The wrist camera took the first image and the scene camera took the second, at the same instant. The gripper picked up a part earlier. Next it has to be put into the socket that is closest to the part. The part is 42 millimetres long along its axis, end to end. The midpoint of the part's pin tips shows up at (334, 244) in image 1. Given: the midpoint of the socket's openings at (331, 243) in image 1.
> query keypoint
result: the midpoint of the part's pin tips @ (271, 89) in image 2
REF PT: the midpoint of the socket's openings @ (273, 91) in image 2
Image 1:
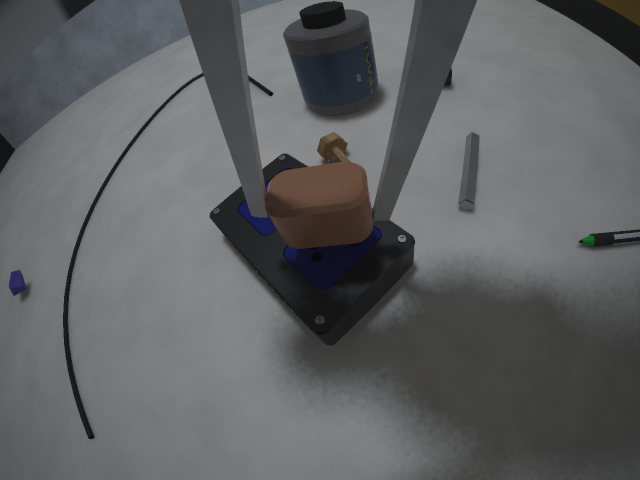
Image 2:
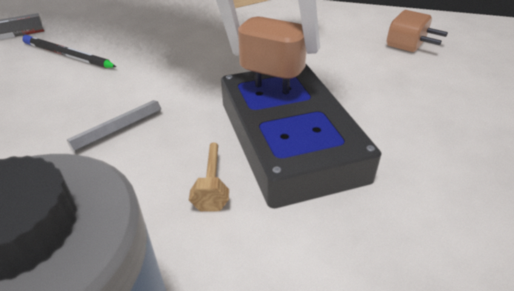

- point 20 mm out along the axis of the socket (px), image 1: (322, 219)
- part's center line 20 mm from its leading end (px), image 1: (326, 219)
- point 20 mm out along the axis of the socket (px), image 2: (274, 62)
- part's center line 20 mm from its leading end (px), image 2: (272, 61)
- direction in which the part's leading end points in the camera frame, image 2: [0.01, 0.76, 0.65]
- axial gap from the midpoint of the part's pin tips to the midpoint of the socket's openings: 0 mm
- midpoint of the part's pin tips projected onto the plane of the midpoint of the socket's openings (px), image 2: (271, 89)
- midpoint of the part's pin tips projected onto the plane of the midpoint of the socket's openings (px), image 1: (334, 244)

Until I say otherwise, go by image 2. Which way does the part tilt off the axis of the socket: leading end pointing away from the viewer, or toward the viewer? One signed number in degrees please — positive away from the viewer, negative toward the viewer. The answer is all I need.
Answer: 0

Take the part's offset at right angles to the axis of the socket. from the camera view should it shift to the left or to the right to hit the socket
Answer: to the right

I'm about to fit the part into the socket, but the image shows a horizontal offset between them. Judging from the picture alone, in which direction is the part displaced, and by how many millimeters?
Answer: Left, 1 mm.

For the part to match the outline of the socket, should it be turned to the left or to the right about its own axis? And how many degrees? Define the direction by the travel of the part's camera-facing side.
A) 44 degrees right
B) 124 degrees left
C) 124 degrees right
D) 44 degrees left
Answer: A

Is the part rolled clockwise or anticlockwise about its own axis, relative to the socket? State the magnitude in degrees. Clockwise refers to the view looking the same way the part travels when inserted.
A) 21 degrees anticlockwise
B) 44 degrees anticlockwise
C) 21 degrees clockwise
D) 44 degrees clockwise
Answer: D
